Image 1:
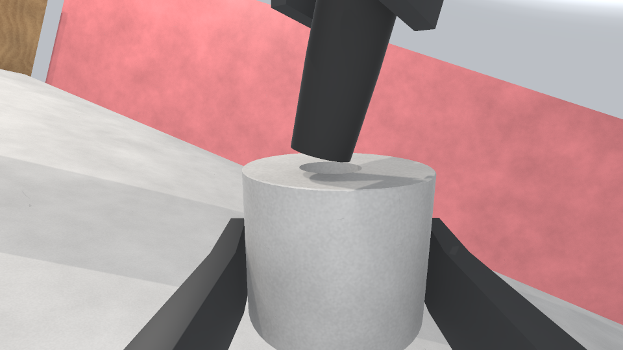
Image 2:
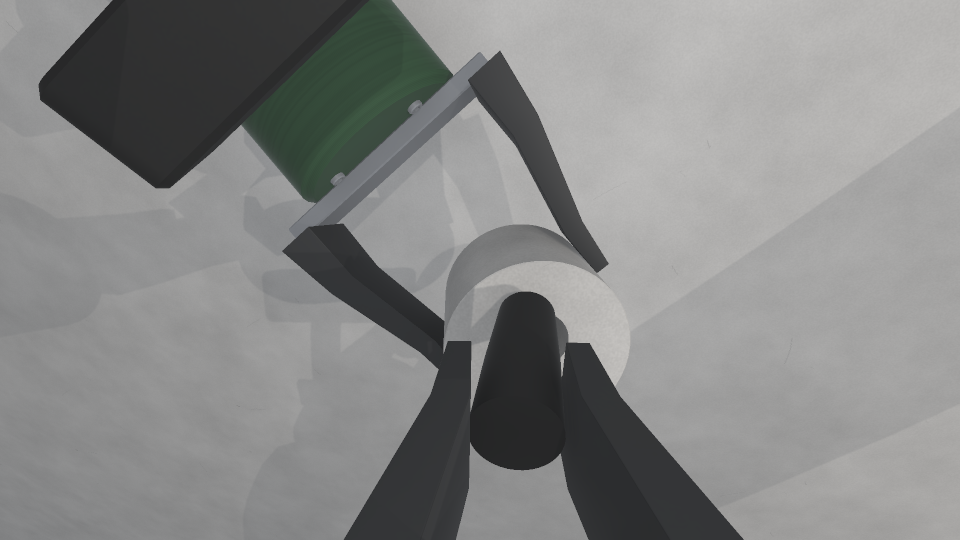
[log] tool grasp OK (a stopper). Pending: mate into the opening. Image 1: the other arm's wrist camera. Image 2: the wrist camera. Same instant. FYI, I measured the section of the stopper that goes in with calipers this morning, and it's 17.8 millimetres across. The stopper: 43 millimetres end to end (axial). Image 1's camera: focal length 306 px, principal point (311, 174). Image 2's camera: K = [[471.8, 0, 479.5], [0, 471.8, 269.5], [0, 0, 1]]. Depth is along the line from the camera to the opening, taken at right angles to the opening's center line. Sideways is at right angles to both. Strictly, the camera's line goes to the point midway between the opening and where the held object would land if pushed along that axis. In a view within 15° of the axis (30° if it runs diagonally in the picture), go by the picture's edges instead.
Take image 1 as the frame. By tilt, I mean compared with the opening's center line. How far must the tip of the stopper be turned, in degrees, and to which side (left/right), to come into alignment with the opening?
13.1 degrees, right

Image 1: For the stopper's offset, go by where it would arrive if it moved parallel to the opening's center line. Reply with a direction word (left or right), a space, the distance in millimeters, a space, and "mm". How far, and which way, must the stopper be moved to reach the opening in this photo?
right 3 mm

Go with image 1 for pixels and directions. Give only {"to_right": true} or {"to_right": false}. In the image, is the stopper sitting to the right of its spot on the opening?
{"to_right": false}

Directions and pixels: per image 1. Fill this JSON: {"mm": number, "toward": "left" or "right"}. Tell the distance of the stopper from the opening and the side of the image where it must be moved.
{"mm": 3, "toward": "right"}

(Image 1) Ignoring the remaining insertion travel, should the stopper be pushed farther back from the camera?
Yes.
